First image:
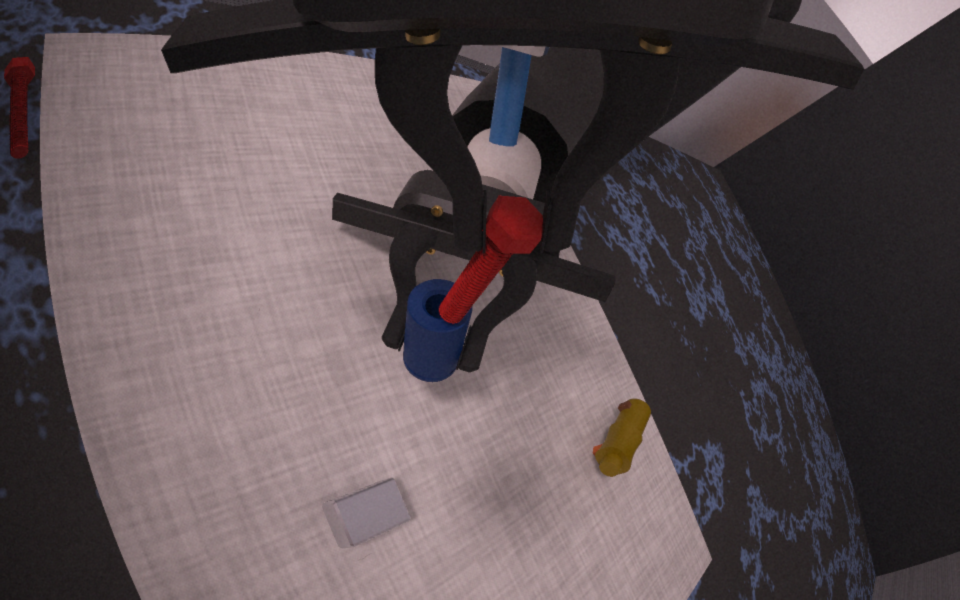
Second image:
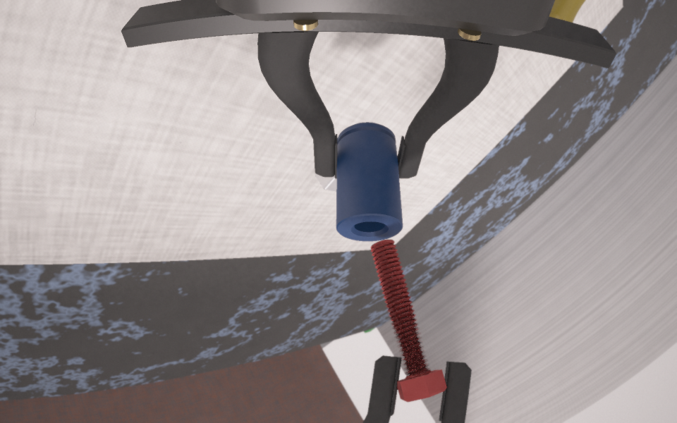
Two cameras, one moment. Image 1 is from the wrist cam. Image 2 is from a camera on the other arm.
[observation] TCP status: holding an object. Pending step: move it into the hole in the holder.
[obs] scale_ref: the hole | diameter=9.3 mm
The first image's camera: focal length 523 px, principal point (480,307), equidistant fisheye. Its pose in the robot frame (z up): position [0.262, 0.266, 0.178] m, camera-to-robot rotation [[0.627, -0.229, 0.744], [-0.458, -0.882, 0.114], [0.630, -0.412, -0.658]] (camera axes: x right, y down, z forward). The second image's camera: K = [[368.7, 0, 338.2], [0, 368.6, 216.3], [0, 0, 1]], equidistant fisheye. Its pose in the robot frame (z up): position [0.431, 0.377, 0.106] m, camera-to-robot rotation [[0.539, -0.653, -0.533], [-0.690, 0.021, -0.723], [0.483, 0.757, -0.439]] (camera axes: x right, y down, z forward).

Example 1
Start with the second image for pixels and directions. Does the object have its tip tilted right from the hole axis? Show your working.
Tip at (382,244)
30 mm back along its center line: (408,338)
If it were straight, that would be at (385,341)
The difference has a component of 23.7 px right
At about 3.47 px/mm, that's 23.7 / 3.47 = 6.8 mm
Its back end leans asin(6.8 / 30) = 13° that way, so its tip points left
Answer: no
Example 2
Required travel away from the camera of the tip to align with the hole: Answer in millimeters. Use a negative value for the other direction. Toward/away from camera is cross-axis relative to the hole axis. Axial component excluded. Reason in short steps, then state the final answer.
The second image: tip at (382,244), hole at (369,229)
The first image: tip at (451,312), hole at (440,304)
Let g be the gap along the axis, d the offset away from the second image's camera, and s the offset to the right in the second image
s ≈ 3.7 mm
In the second image it looks 4.6 mm out along the axis: 0.92 g + 0.4 d - 0.01 s = 4.6
In the first image it looks -1.8 mm out along the axis: 0.59 g - 0.81 d - 0.02 s = -1.8
Solving: g = 3.1 mm, d = 4.4 mm
Answer: -4.4
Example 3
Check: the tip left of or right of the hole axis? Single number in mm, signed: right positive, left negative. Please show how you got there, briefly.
Tip at (382,244), hole at (369,229)
Gap along the axis ≈ 3.1 mm
Pushed straight in, it lands at (381,234)
Its miss has a component of 12.0 px right
Scale that way ≈ 3.24 px/mm
Offset = 12.0 / 3.24 = 3.7 mm
Answer: 3.7
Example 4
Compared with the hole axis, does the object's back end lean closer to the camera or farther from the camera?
farther
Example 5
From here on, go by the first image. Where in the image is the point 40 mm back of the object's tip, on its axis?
(506,235)
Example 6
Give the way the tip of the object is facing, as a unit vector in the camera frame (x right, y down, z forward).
[-0.38, 0.47, 0.80]
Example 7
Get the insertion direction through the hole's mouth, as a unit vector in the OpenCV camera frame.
[-0.17, 0.57, 0.80]
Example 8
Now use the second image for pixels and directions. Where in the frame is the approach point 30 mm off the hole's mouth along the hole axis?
(371,328)
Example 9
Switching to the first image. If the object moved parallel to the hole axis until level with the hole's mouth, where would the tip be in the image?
(449,318)
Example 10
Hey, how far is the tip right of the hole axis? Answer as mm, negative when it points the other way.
3.7
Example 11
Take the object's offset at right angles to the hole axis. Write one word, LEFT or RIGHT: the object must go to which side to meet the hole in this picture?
LEFT
